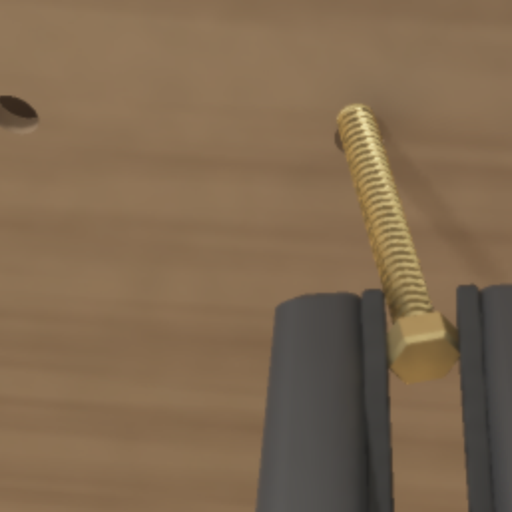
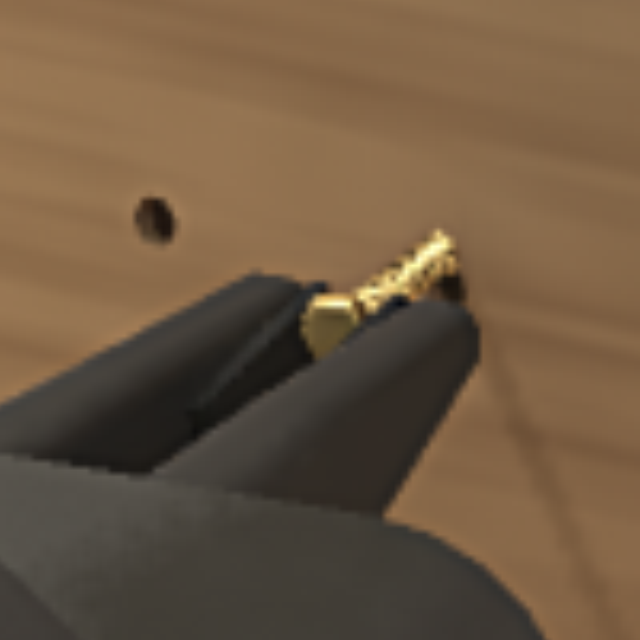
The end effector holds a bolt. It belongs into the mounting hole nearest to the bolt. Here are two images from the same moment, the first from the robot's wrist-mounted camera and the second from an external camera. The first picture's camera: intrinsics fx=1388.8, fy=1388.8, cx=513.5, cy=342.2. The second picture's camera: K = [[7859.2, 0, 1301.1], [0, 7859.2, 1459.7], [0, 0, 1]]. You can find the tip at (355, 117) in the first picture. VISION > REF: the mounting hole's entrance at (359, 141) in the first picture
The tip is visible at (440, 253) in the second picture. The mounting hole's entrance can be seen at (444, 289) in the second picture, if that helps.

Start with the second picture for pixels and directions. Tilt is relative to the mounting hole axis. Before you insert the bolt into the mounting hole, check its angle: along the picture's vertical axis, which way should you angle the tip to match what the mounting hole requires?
Down
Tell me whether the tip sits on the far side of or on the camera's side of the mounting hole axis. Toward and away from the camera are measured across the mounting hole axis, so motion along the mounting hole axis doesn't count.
Camera's side
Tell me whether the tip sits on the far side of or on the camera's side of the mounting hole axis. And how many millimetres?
Camera's side, 1 mm
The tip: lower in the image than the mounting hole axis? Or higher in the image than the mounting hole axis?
Higher
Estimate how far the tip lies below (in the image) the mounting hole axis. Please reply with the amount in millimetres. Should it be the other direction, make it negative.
-3
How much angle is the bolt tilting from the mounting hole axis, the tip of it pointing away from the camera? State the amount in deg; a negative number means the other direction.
17
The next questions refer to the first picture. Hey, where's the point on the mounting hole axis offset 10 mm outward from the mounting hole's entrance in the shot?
(339, 230)
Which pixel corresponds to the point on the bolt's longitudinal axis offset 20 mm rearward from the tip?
(409, 306)
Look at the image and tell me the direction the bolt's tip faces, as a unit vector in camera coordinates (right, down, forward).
[-0.26, -0.74, 0.63]
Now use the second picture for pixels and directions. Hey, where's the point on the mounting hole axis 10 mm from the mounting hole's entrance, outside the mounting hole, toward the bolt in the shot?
(362, 314)
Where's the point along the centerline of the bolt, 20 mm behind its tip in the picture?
(354, 317)
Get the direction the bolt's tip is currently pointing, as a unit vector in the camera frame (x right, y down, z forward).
[0.21, -0.37, 0.91]
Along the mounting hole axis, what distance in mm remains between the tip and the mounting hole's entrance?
1 mm
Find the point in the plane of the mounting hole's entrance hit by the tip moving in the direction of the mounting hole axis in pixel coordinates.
(444, 252)
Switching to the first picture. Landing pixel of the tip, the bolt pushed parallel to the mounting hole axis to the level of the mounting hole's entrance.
(356, 112)
